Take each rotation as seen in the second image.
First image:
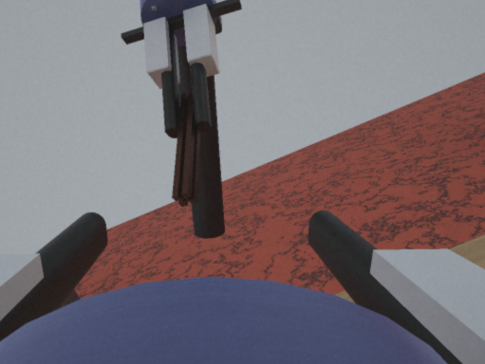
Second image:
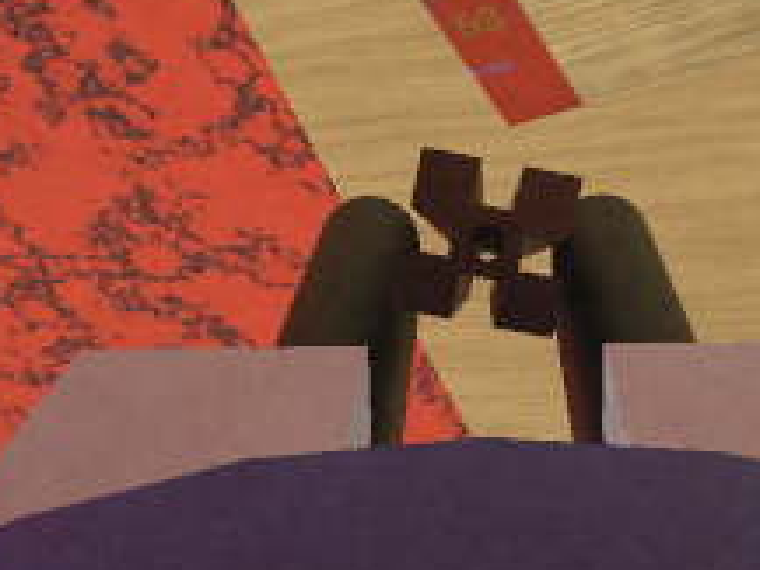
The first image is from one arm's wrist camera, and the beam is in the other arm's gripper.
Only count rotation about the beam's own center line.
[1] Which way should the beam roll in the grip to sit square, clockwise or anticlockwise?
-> Anticlockwise
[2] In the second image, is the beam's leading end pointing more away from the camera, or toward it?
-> Away
